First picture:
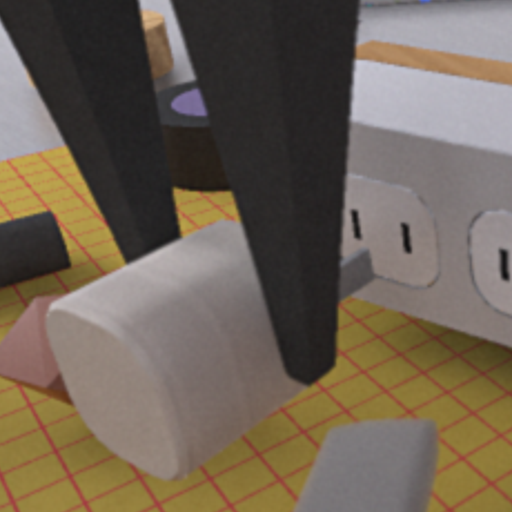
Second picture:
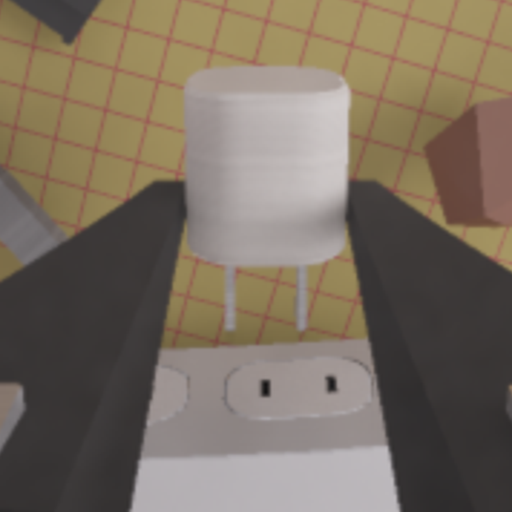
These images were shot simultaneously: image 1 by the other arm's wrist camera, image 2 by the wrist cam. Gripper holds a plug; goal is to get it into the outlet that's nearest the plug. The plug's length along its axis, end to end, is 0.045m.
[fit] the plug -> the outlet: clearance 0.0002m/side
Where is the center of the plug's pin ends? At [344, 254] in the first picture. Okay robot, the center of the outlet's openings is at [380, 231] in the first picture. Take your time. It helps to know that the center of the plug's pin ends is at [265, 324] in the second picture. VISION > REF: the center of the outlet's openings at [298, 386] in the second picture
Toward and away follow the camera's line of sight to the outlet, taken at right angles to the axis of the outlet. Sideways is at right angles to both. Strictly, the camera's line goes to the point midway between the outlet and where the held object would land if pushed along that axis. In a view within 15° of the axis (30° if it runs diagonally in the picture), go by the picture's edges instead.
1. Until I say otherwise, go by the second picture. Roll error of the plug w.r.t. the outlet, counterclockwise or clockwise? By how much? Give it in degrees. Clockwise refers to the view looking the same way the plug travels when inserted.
Counterclockwise, 2 degrees

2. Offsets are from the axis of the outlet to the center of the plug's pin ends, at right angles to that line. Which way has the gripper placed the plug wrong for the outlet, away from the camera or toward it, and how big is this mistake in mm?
Toward the camera, 4 mm.

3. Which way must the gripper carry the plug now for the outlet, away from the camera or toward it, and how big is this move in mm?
Away from the camera, 4 mm.

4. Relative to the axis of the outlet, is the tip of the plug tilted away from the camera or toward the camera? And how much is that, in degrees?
Toward, 1 degree

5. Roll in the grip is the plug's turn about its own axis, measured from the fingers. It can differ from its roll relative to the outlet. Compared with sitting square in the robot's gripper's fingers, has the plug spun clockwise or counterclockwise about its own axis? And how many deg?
Counterclockwise, 2 degrees

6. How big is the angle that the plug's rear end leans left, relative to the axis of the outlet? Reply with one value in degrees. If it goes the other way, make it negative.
-4

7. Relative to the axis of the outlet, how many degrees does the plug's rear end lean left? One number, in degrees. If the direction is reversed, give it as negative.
-4
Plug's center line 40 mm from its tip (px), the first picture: [142, 376]
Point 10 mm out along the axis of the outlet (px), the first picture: [346, 253]
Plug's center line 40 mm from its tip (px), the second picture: [266, 107]
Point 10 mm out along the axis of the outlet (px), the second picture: [295, 340]
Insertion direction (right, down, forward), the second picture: [0.06, 0.96, 0.28]
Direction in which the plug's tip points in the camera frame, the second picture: [-0.01, 0.97, 0.25]
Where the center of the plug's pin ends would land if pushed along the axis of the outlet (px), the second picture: [270, 398]
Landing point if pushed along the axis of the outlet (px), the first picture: [400, 218]

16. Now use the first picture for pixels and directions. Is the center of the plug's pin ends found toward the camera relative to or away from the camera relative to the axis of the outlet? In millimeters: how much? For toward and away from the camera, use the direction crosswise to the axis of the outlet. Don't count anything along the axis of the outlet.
Toward, 7 mm

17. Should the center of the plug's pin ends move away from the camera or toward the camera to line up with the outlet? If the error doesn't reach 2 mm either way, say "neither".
Away
